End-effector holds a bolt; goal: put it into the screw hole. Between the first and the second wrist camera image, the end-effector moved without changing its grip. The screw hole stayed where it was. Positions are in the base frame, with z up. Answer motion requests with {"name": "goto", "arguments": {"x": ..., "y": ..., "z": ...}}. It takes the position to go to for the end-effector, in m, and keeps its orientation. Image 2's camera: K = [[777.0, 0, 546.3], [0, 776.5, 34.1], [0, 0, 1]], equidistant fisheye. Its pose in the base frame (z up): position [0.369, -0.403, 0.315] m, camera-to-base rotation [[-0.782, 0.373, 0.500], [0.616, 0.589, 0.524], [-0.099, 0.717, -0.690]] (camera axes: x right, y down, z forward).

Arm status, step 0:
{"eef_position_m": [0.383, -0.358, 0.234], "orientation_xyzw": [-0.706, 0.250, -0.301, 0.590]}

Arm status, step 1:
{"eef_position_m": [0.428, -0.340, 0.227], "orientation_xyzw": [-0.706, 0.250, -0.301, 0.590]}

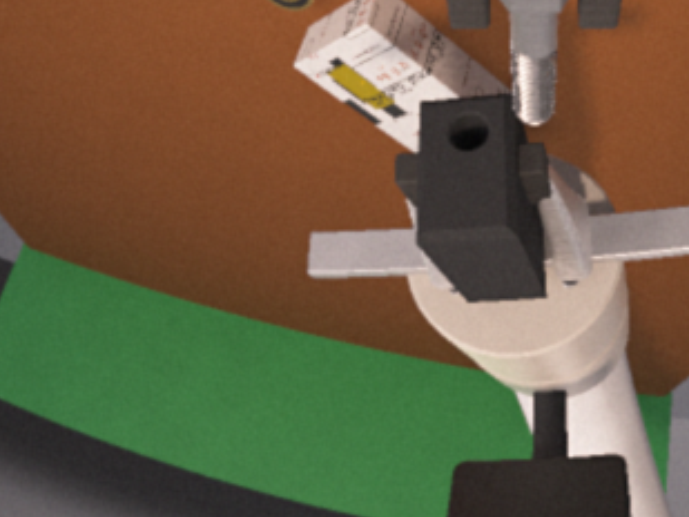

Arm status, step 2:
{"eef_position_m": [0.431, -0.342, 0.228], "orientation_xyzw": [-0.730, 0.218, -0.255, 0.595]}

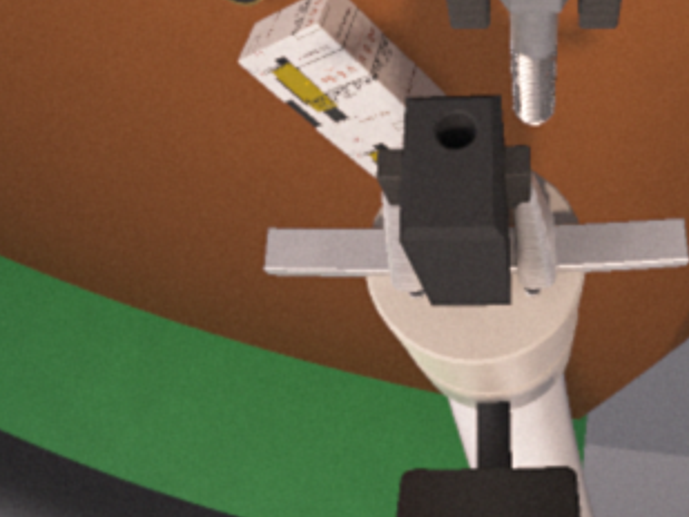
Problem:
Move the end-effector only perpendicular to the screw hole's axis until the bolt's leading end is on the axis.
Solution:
{"name": "goto", "arguments": {"x": 0.444, "y": -0.354, "z": 0.224}}
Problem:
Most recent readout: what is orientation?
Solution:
[-0.730, 0.218, -0.255, 0.595]
